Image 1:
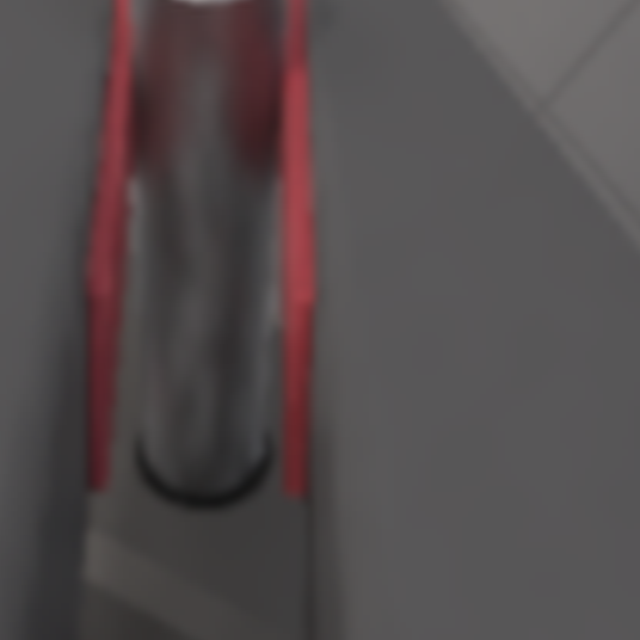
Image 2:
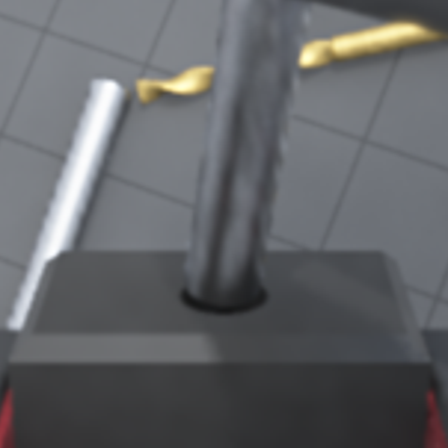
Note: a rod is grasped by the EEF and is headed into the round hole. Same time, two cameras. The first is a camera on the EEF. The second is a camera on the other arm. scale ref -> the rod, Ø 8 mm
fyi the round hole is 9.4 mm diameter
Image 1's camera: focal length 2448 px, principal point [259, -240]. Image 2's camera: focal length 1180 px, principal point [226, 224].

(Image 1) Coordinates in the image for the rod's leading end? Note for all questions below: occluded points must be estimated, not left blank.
[203, 439]
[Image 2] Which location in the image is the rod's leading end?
[221, 285]
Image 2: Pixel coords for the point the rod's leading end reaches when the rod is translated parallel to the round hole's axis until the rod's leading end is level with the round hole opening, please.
[221, 294]
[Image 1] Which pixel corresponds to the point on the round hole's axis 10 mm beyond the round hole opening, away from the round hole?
[206, 357]
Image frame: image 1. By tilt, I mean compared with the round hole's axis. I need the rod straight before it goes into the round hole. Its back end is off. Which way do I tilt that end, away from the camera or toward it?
Away from the camera.
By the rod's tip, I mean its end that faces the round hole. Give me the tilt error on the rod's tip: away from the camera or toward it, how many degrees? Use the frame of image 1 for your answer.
Away from the camera, 15°
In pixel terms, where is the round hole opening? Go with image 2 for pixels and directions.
[224, 295]
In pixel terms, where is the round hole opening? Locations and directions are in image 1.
[204, 453]
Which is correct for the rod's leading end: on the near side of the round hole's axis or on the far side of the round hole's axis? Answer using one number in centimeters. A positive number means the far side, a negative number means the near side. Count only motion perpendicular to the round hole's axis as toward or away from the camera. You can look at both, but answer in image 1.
0.0
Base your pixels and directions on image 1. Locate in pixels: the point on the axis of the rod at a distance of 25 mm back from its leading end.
[205, 269]
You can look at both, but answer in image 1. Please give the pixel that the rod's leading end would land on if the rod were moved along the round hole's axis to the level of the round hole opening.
[203, 448]
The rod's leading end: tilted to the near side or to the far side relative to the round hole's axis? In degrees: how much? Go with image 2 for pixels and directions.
13° to the far side
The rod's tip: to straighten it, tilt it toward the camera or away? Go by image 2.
Toward, by 13°.
